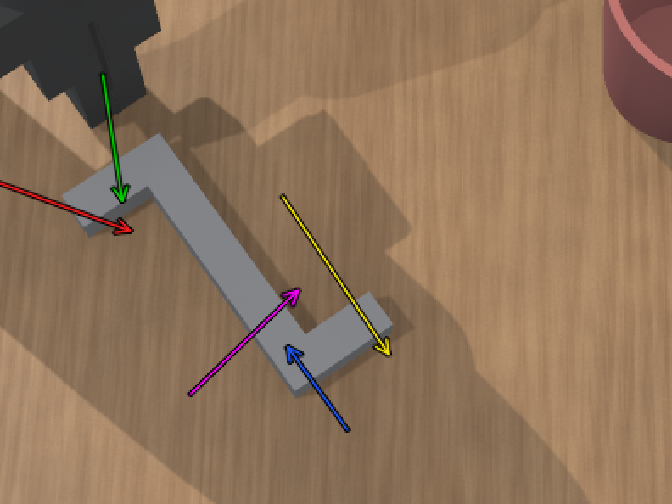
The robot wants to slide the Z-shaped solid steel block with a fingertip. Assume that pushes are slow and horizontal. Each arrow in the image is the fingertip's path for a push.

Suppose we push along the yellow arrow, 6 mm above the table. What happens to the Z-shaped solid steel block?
It slides, and turns clockwise by about 10° (seen from above).
